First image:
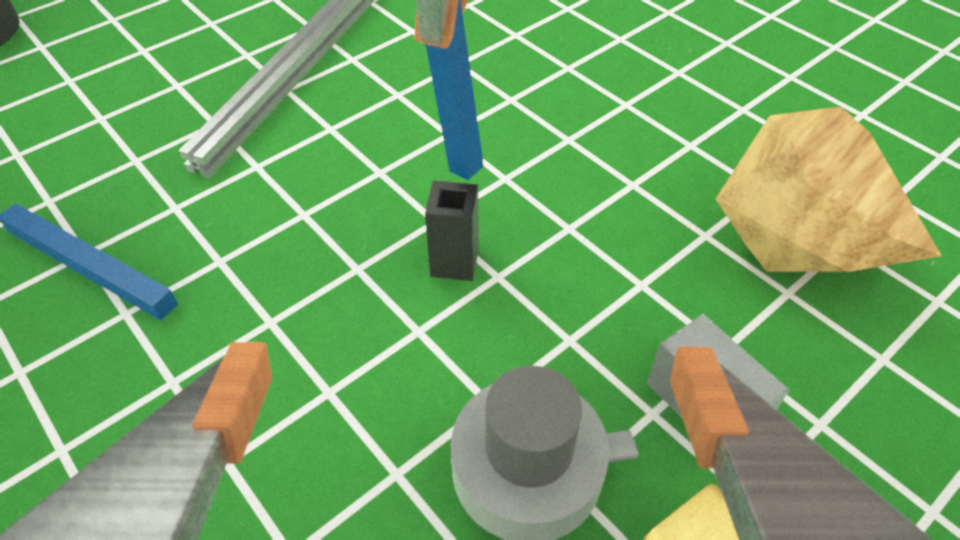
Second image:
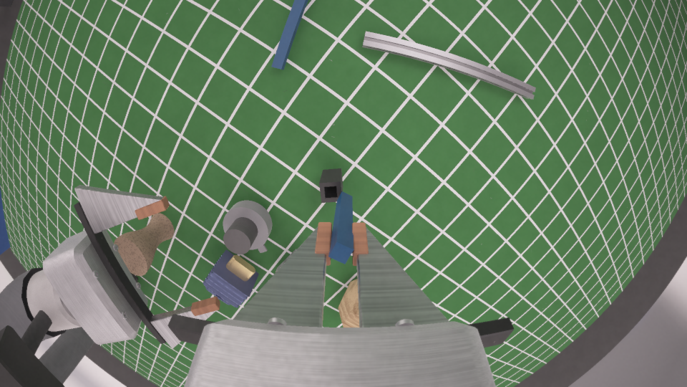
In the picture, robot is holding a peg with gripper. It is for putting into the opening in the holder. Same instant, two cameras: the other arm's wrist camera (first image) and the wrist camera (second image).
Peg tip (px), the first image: [466, 168]
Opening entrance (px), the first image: [452, 198]
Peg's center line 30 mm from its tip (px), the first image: [453, 86]
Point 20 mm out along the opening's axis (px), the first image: [449, 147]
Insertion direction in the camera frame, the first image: [0.01, 0.64, 0.77]
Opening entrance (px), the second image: [330, 192]
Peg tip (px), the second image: [344, 198]
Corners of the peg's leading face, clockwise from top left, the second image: [342, 191], [352, 196], [347, 205], [336, 200]
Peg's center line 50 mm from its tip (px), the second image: [342, 229]
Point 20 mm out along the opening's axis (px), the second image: [329, 205]
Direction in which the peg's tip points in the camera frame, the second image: [0.02, -0.28, 0.96]
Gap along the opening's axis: 4.3 mm
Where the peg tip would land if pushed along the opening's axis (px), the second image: [344, 196]
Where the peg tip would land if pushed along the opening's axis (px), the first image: [466, 179]
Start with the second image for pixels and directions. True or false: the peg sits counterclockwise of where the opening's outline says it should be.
False.
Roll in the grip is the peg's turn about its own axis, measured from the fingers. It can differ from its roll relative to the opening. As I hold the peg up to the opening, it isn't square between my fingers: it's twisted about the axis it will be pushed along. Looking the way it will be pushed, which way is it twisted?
Clockwise
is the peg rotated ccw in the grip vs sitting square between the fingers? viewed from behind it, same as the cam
no
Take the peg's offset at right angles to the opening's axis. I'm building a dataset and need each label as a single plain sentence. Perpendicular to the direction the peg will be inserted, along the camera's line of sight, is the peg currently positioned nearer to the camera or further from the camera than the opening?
It is positioned further from the camera.
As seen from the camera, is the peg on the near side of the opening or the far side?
far
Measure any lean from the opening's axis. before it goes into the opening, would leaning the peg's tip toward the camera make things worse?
no
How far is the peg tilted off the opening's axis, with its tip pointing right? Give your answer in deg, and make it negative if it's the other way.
1
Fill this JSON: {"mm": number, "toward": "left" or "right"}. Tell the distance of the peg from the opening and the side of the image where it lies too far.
{"mm": 9.2, "toward": "right"}
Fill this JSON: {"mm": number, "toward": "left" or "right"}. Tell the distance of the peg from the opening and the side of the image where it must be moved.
{"mm": 9.2, "toward": "left"}
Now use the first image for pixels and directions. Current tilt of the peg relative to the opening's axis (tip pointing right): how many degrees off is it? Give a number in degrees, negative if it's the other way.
6
